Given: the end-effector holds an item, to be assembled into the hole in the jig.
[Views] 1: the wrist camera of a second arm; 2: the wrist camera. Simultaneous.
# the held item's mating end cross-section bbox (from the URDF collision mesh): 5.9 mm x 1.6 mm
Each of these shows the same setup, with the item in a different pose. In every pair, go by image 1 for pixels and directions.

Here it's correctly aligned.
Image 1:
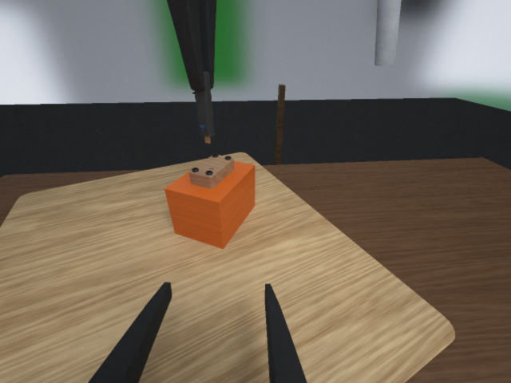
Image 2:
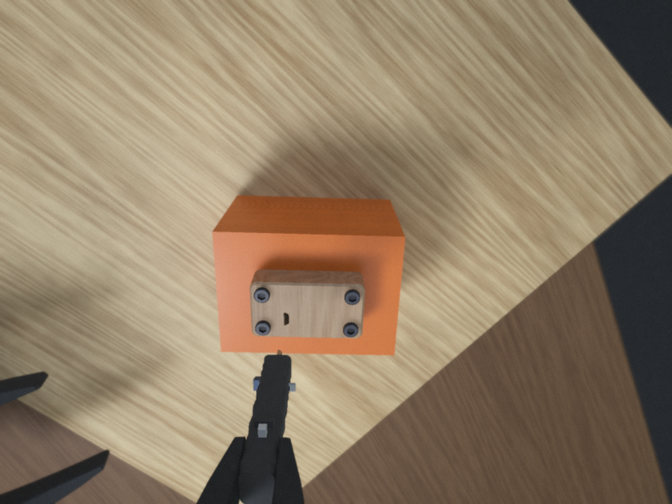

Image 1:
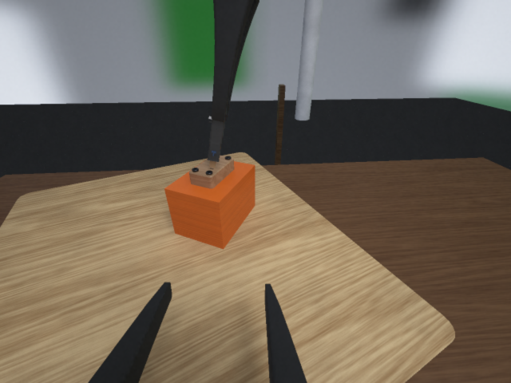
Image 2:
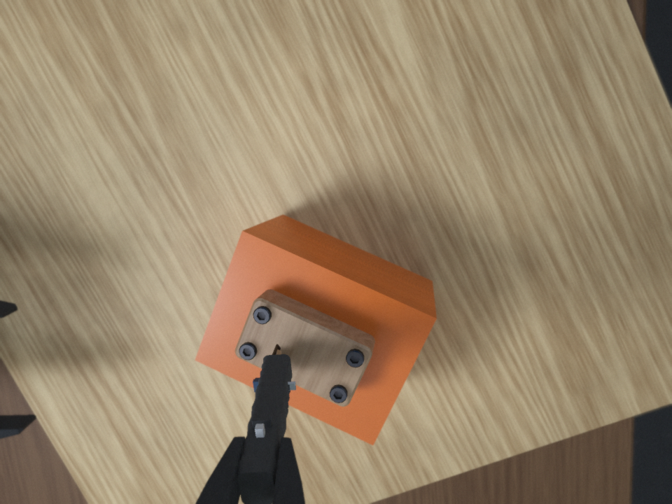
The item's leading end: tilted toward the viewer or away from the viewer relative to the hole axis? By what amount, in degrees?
8° toward
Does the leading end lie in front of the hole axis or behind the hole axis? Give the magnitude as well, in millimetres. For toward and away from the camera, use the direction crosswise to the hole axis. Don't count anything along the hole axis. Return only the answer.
1.4 mm behind
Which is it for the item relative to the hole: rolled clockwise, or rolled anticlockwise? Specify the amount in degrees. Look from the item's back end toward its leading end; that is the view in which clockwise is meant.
25° anticlockwise
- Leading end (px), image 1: (212, 167)
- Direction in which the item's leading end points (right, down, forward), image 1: [-0.20, 0.91, 0.36]

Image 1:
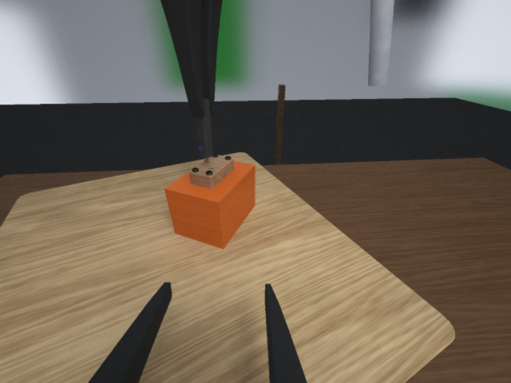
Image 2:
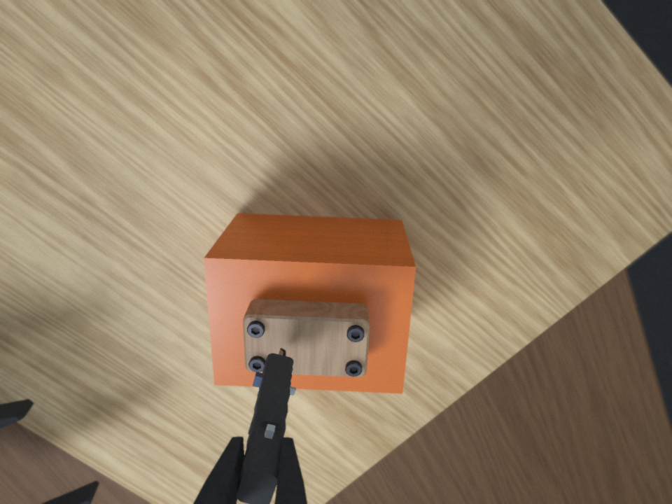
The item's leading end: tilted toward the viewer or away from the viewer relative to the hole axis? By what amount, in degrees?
2° toward
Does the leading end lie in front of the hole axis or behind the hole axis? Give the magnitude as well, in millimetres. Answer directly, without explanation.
1.9 mm behind
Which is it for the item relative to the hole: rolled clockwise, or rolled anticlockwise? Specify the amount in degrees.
15° clockwise
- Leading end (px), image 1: (207, 163)
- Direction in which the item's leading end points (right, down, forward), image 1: [-0.02, 0.87, 0.50]
